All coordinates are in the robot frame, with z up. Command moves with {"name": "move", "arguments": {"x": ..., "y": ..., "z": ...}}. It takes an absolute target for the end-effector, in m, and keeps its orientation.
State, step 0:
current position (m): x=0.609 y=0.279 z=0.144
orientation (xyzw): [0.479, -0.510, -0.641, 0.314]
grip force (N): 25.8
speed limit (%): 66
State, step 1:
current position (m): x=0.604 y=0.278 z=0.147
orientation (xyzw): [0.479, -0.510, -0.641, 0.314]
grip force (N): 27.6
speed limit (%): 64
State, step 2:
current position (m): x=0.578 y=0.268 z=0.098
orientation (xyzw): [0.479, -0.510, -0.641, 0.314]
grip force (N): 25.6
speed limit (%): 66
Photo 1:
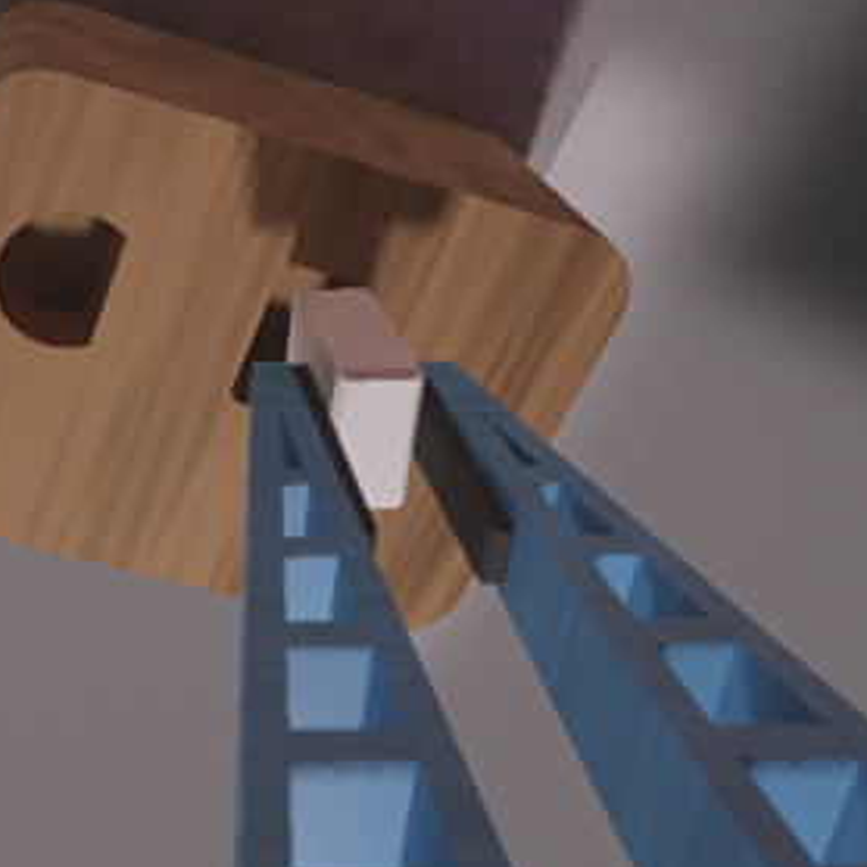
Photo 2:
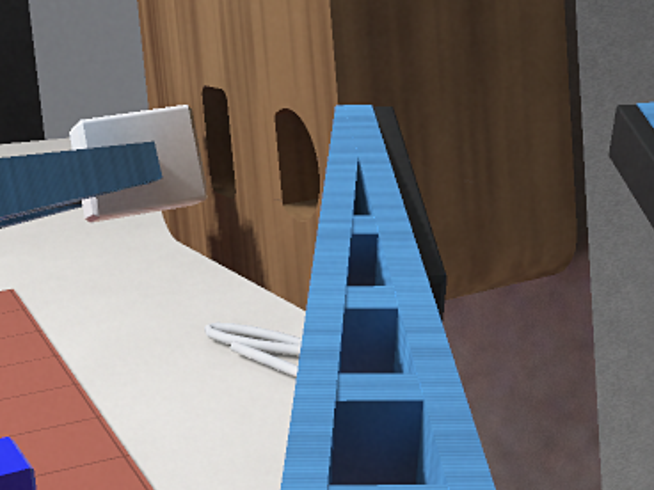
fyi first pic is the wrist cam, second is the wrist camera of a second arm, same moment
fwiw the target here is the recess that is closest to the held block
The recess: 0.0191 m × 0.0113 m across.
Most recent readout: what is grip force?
25.6 N
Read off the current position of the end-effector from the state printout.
x=0.578 y=0.268 z=0.098
